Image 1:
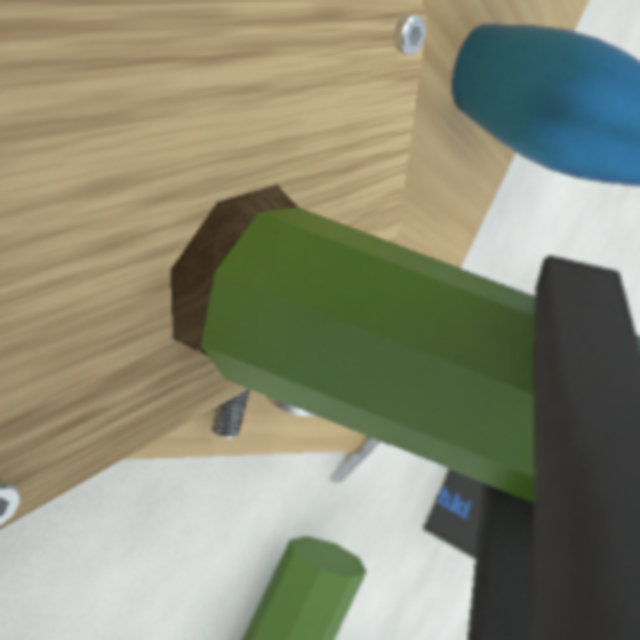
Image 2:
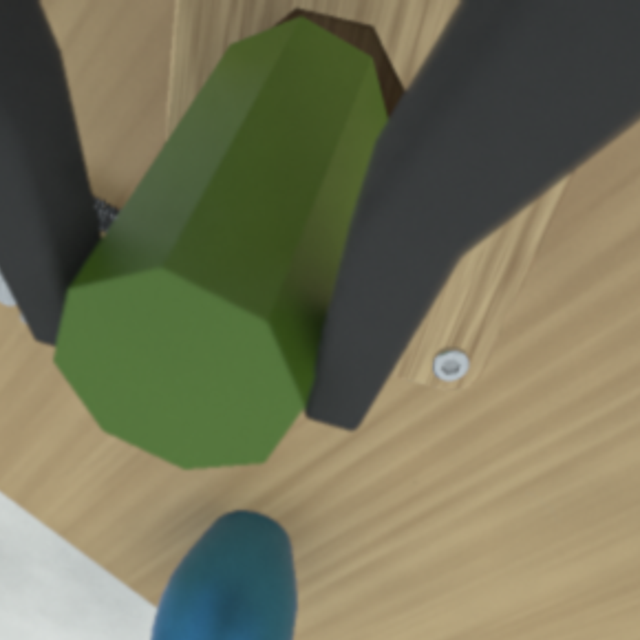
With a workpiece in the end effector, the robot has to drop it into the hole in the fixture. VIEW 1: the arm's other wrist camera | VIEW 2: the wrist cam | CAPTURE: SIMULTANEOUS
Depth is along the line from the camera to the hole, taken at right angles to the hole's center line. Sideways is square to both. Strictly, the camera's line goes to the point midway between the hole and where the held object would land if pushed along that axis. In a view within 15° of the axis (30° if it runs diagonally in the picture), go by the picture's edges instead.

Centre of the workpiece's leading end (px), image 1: (262, 292)
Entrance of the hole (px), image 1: (246, 274)
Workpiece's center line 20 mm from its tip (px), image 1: (401, 346)
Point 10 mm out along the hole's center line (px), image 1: (306, 305)
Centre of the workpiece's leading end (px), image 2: (296, 124)
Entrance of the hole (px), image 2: (312, 120)
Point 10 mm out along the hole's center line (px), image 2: (300, 143)
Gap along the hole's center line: 2 mm
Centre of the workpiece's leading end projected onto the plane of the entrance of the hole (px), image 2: (299, 119)
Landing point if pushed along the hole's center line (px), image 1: (248, 285)
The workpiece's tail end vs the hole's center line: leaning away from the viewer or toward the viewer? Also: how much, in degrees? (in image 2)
Away, 11°
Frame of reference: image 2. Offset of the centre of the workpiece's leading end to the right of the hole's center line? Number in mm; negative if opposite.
-2
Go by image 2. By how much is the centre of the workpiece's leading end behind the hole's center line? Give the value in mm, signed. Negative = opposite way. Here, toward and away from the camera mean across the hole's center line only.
1
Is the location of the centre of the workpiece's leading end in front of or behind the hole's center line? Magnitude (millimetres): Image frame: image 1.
Behind, 1 mm
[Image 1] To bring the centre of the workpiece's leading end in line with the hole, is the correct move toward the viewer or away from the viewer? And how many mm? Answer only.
Toward, 1 mm
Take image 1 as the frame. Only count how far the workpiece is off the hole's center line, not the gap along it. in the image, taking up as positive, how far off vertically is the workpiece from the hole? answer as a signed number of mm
-1 mm
